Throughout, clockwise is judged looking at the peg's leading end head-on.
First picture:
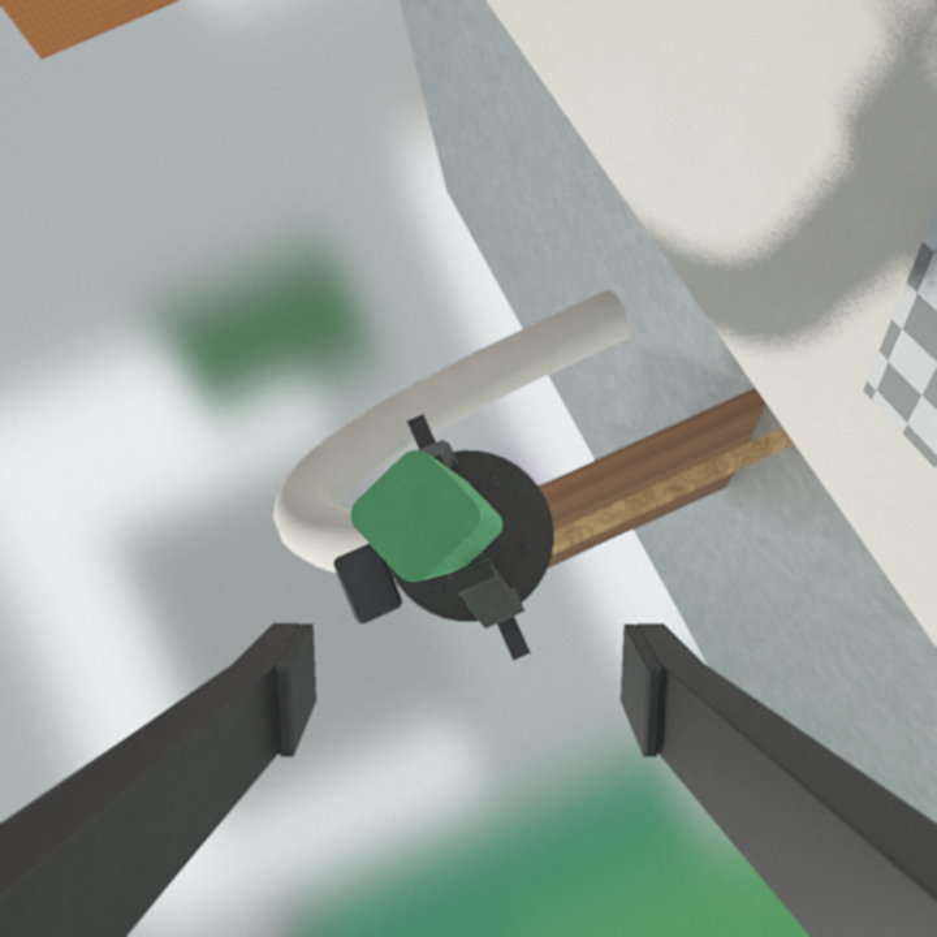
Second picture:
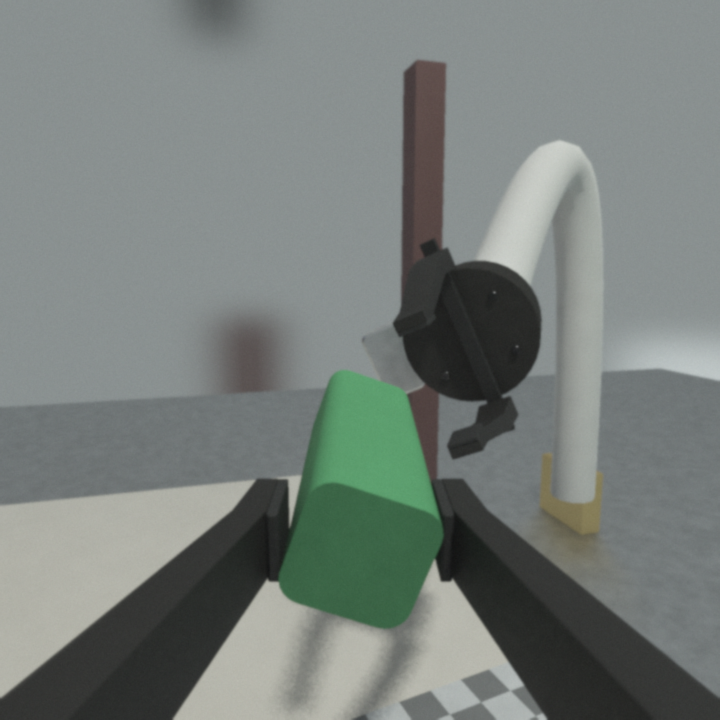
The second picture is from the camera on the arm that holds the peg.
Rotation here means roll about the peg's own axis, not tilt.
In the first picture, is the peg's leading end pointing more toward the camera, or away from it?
Toward
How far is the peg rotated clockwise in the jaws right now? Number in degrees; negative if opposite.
-19.6
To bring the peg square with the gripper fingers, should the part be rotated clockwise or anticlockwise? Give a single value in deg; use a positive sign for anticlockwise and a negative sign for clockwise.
-19.6
